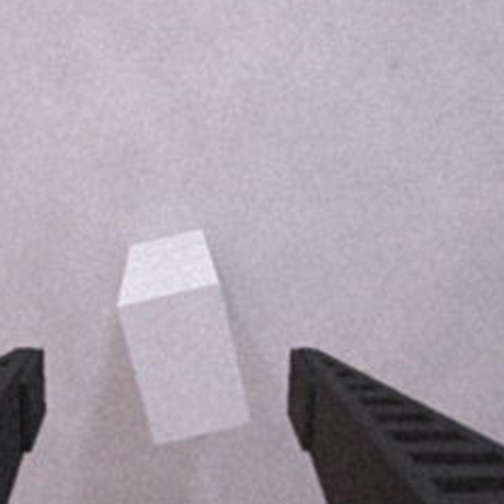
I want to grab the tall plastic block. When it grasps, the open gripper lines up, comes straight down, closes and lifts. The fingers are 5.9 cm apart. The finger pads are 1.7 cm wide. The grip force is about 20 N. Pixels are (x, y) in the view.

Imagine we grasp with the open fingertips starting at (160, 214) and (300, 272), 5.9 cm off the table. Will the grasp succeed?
No.
